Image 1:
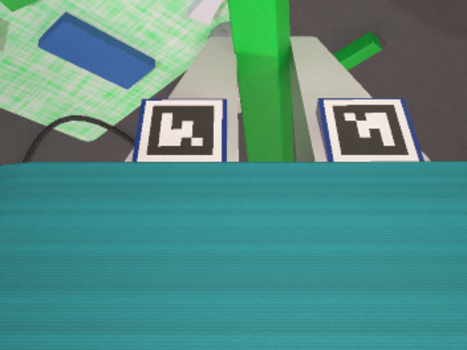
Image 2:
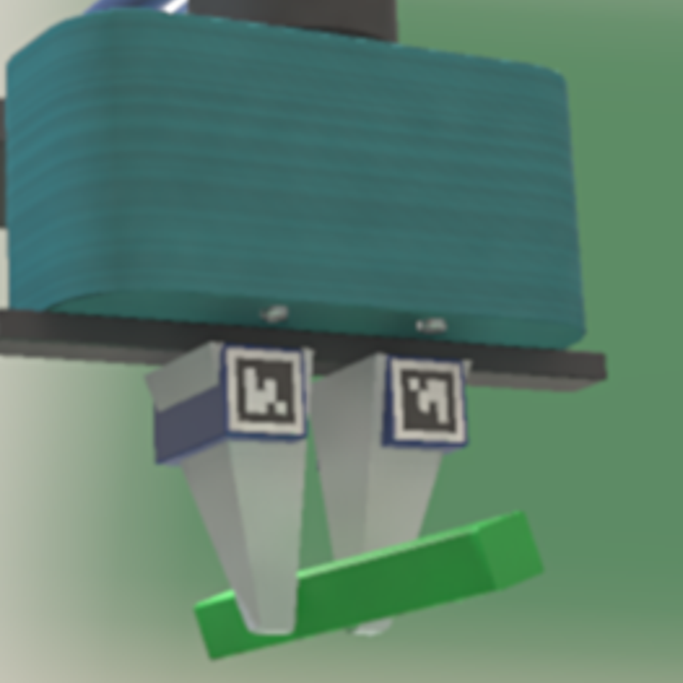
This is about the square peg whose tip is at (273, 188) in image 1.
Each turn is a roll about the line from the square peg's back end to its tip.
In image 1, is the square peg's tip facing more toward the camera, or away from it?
away
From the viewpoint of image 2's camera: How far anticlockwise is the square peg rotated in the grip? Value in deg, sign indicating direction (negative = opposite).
19
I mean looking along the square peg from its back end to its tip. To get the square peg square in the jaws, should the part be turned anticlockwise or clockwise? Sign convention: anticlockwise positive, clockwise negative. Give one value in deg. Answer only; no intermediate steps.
19
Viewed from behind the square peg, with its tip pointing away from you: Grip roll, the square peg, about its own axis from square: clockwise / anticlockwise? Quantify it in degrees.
19° clockwise
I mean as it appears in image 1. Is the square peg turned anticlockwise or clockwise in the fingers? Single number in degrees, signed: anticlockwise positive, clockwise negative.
-19
